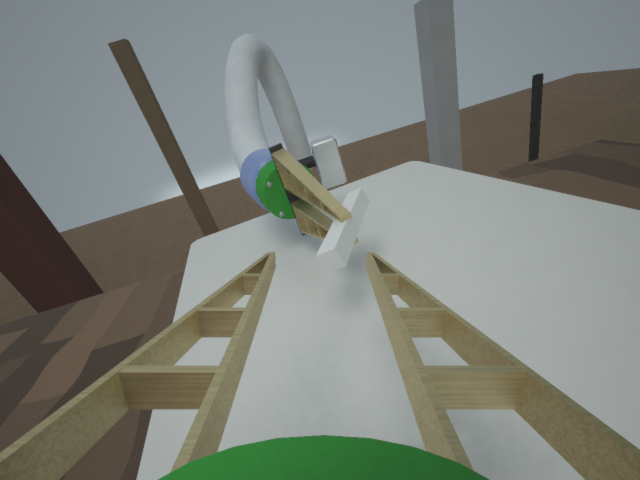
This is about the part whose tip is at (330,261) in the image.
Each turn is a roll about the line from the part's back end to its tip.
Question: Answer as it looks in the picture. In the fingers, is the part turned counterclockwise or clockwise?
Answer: counterclockwise
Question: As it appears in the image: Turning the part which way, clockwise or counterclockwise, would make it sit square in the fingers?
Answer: clockwise
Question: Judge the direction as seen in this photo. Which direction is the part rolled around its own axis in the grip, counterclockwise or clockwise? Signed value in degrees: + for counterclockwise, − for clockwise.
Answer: 17.1
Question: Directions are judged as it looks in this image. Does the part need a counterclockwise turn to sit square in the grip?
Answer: no
